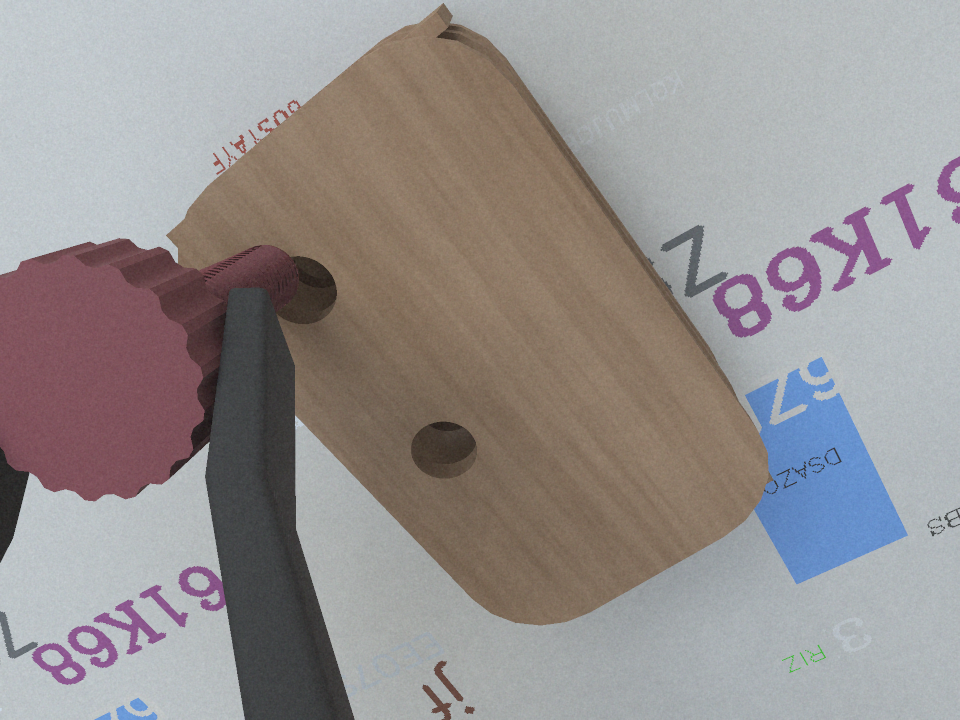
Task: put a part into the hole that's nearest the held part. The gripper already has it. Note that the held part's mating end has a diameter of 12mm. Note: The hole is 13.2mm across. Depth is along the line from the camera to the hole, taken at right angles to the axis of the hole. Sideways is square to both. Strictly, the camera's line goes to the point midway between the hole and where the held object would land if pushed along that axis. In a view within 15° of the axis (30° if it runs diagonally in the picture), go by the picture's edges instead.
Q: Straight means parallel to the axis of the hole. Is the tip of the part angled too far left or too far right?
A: Too far right

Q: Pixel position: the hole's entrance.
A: (300, 290)

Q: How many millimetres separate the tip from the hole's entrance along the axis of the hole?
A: 1 mm

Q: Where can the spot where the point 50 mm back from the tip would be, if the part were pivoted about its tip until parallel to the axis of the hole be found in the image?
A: (180, 410)

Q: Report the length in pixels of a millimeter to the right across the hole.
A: 5.6

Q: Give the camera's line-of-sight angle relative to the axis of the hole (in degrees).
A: 24 degrees

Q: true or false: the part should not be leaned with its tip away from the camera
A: true

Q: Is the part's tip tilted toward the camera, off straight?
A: No.

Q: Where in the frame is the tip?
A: (268, 276)

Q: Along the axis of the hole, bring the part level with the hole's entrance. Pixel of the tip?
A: (269, 274)

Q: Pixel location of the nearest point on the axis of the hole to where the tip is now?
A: (299, 293)

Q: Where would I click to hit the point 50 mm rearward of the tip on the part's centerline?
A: (130, 355)

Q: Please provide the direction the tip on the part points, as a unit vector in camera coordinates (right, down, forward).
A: [0.11, -0.29, 0.95]
